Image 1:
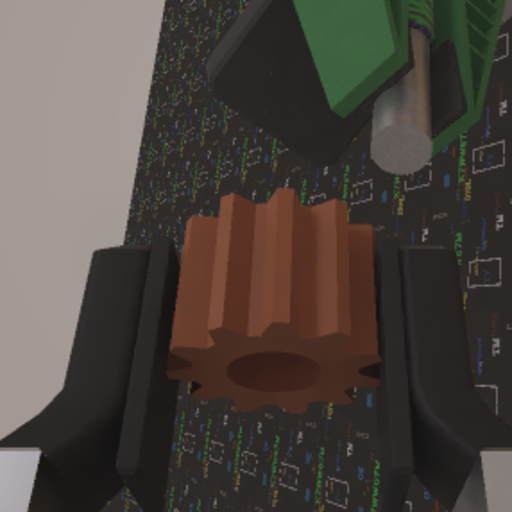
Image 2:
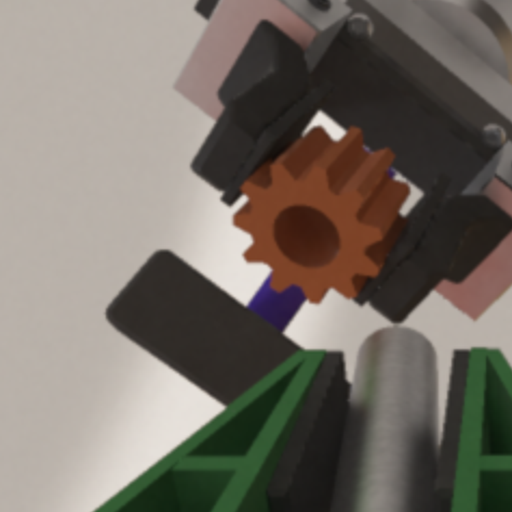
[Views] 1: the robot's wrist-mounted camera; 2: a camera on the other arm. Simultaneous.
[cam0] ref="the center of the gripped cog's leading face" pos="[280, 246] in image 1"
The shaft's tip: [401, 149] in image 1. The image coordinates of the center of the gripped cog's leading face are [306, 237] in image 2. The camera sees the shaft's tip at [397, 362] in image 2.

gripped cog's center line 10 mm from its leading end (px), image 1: [277, 319]
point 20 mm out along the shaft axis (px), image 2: [401, 294]
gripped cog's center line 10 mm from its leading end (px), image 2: [329, 208]
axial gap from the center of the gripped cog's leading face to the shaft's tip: 30 mm
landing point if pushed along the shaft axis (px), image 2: [270, 323]
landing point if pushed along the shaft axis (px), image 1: [308, 117]
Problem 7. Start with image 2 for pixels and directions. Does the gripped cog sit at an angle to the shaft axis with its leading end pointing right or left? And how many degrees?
11° left
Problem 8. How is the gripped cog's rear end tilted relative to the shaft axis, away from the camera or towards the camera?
towards
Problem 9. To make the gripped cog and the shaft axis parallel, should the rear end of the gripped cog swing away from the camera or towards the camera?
away
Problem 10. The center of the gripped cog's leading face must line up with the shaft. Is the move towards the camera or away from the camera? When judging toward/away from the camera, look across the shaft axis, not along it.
away
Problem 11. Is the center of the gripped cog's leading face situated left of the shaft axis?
yes
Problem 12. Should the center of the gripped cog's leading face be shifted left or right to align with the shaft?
right
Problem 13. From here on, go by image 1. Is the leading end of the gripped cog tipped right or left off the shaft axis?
left
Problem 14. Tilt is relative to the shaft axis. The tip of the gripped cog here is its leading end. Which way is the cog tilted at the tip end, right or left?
Left
